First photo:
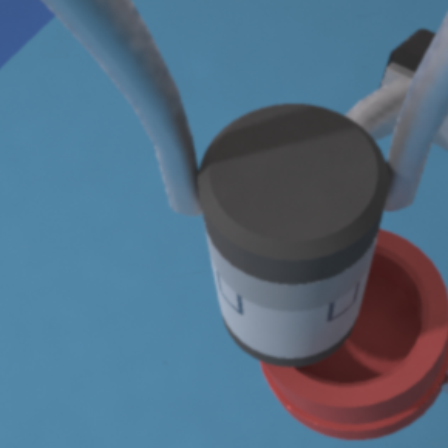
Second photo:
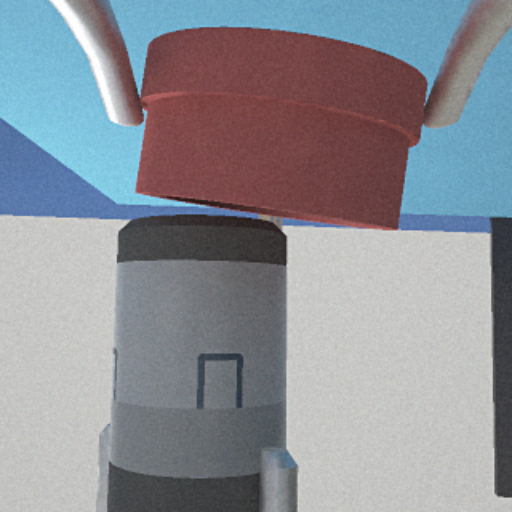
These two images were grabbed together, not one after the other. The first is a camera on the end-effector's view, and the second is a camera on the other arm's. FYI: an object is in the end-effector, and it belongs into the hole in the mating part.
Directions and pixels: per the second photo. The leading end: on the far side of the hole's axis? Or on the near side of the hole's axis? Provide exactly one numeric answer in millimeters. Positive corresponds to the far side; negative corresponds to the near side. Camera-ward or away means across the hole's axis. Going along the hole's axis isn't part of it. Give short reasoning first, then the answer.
The second photo: leading end at x=202, y=224, hole at x=264, y=211
The first photo: leading end at x=289, y=306, hole at x=347, y=310
Let g be the gap along the axis, d the offset away from the second photo's camera, and s the offset to the right in the second photo
s ≈ -10.3 mm
In the second photo it looks 3.8 mm out along the axis: 1.0 g + 0.03 d = 3.8
In the first photo it looks -12.3 mm across the axis (right is positive): -0.7 d + 0.72 s = -12.3
Solving: g = 3.6 mm, d = 7.0 mm
So: 7.0
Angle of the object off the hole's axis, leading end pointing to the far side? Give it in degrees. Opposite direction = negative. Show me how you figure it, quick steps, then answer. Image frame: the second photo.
If it were straight, the object would be seen about 90° from end-on
It's seen about 83° from end-on
Its back end leans 90 - 83 = 7° to the near side, so its leading end points to the far side
So: 7
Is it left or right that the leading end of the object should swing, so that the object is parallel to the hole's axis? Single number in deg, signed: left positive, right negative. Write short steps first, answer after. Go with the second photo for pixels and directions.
Leading end at x=202, y=224
30 mm back along its center line: x=199, y=398
If it were straight, that would be at x=177, y=392
The difference has a component of 22.3 px right
At about 5.75 px/mm, that's 22.3 / 5.75 = 3.9 mm
Its back end leans asin(3.9 / 30) = 7° that way, so its leading end points left
So: -7
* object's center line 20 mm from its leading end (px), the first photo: x=290, y=262
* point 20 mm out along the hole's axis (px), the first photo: x=339, y=269
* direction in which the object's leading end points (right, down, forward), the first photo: [0.03, 0.43, 0.90]
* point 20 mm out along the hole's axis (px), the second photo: x=247, y=330
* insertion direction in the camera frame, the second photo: [0.15, -0.99, 0.04]
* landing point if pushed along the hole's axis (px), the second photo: x=205, y=204
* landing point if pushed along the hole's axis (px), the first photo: x=291, y=313
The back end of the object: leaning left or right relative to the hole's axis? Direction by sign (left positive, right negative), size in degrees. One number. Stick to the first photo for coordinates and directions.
-10
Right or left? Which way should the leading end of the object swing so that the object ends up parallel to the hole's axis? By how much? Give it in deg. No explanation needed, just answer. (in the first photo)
right, 10 degrees
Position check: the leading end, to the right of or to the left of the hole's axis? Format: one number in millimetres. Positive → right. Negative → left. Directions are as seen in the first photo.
-12.0
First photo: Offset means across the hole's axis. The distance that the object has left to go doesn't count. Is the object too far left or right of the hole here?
left
